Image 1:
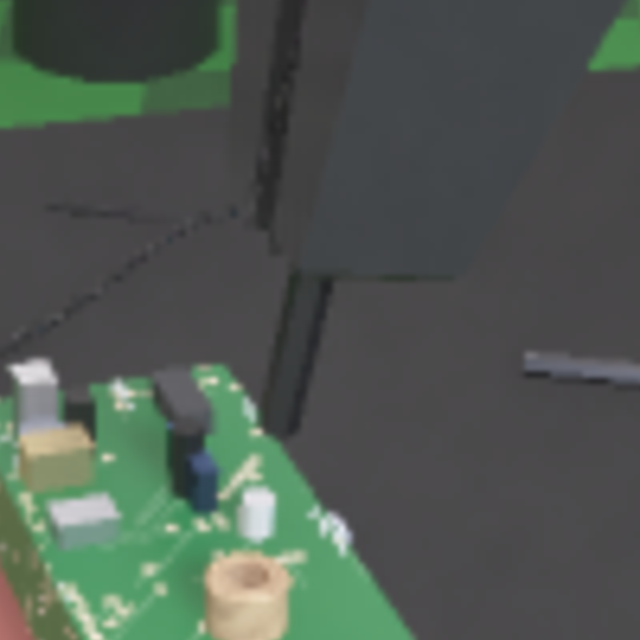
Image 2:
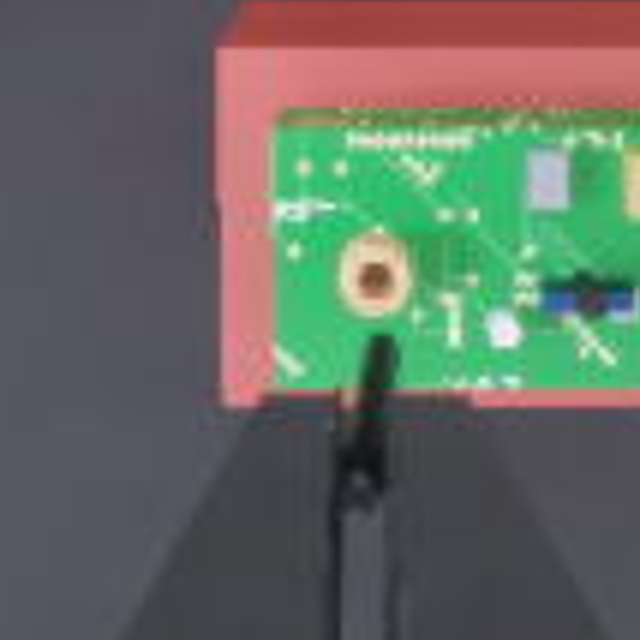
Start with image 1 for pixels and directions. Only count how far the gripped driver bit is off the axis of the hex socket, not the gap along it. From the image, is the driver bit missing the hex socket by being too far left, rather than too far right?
No
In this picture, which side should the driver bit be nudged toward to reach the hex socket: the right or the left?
It should be nudged toward the left.
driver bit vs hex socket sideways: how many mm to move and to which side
1.9 mm, left
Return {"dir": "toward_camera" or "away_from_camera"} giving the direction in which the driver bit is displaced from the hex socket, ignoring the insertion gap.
{"dir": "away_from_camera"}
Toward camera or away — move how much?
1.4 mm toward the camera.
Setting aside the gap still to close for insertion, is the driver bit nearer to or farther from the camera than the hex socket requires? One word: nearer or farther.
farther
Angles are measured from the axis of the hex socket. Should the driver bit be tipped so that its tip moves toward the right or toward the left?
Its tip should move toward the right.
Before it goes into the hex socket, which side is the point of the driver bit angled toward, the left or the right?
It's angled toward the left.
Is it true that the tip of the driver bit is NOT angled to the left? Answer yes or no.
no
